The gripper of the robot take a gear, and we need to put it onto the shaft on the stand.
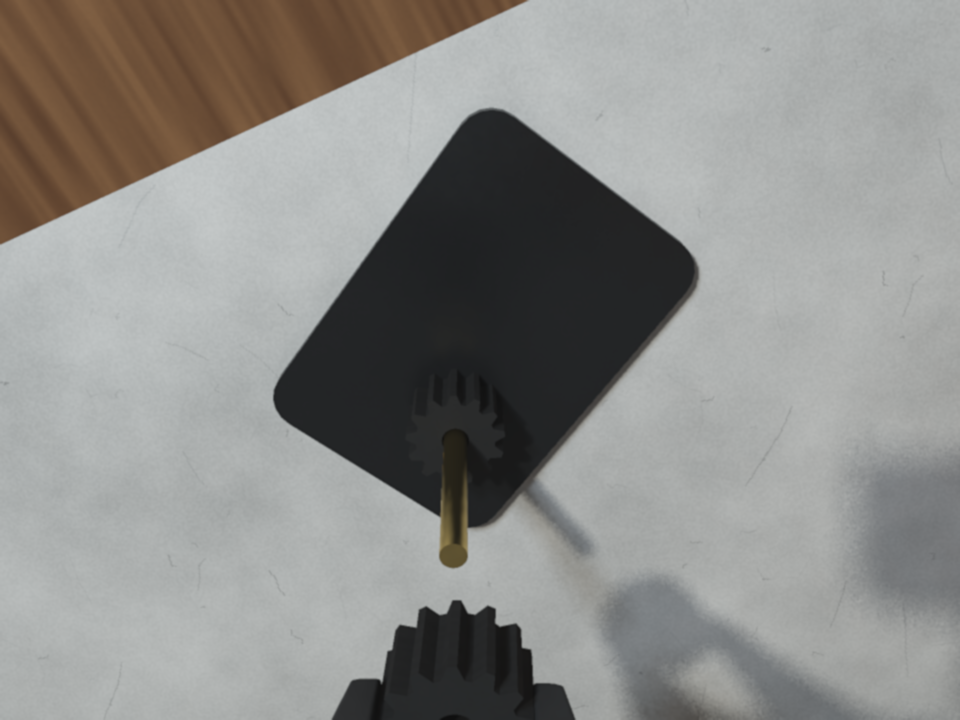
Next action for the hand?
Tilt the gear's rear end 2 deg right, pivoting on its leading end. Shift the gear 1 mm left and 1 mm away from the camera. Then slide it straight on.
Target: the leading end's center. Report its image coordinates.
(459, 660)
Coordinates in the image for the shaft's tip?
(453, 556)
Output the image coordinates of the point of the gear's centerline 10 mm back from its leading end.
(457, 701)
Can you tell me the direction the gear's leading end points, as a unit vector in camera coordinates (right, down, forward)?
[0.02, -0.37, 0.93]
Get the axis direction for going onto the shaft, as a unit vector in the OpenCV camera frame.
[-0.02, -0.39, 0.92]
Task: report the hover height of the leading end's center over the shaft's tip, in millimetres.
33 mm
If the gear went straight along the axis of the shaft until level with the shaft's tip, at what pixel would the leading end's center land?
(460, 552)
